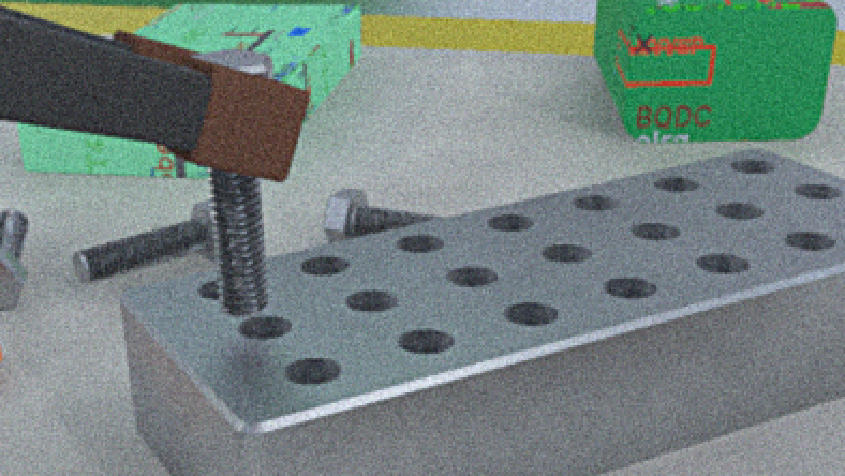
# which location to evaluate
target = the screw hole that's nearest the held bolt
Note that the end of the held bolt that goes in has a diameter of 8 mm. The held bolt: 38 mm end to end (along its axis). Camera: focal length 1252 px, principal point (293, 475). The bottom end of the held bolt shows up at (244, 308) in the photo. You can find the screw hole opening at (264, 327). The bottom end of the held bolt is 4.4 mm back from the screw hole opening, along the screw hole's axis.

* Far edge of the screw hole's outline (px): (263, 315)
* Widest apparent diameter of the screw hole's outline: 55 px
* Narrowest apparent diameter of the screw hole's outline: 24 px
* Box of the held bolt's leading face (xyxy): [219, 298, 268, 318]
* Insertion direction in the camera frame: [0.05, 0.85, 0.53]
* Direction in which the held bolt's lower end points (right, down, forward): [0.05, 0.85, 0.53]
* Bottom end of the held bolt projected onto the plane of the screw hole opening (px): (246, 333)

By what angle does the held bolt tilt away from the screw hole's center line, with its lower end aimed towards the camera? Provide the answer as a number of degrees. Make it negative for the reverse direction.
0

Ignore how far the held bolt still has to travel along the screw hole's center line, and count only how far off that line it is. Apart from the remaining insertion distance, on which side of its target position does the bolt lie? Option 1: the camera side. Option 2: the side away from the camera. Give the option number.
1
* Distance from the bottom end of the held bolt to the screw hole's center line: 3.5 mm
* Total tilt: 0°
